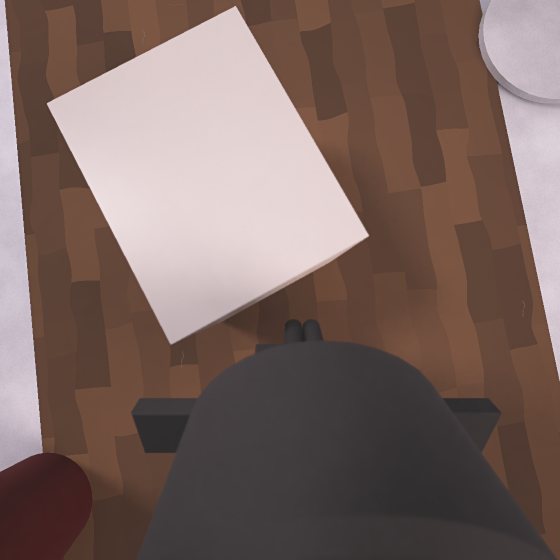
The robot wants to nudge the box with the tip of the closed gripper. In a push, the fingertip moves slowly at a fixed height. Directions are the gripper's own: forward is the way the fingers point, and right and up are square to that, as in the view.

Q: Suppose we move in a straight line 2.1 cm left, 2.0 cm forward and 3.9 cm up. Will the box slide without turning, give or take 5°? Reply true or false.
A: true

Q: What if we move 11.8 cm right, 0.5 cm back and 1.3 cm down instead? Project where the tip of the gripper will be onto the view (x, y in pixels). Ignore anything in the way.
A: (542, 365)

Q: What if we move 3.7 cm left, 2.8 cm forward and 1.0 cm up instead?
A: (234, 292)

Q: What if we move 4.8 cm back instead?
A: (313, 431)

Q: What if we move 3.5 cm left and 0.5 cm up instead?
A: (229, 328)

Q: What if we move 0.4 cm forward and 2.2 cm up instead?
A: (302, 292)

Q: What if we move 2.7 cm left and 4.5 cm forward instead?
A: (255, 294)

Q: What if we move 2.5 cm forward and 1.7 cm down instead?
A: (297, 335)
